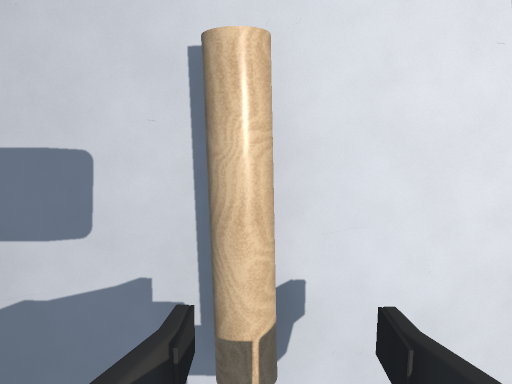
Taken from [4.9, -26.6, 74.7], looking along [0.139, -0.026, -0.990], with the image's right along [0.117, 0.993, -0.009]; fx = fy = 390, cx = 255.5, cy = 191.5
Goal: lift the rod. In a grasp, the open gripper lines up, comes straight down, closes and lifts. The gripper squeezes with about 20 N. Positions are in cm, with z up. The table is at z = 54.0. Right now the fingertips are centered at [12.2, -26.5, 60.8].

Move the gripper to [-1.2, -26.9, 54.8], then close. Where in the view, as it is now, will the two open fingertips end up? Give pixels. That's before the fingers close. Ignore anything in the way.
[167, 10] and [310, 11]

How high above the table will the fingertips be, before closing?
0.8 cm

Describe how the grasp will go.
The fingers miss it, and close on air.

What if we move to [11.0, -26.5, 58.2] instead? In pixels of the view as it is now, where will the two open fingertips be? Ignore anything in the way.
[200, 272] and [356, 274]

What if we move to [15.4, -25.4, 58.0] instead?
[236, 361] and [386, 363]

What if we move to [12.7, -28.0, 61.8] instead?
[149, 357] and [343, 360]

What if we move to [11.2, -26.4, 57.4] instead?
[204, 271] and [354, 273]

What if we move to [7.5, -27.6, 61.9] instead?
[137, 216] and [343, 218]

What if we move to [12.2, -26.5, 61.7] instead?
[190, 341] and [384, 343]

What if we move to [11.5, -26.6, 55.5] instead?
[207, 264] and [342, 266]

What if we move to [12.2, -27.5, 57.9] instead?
[183, 299] and [335, 301]
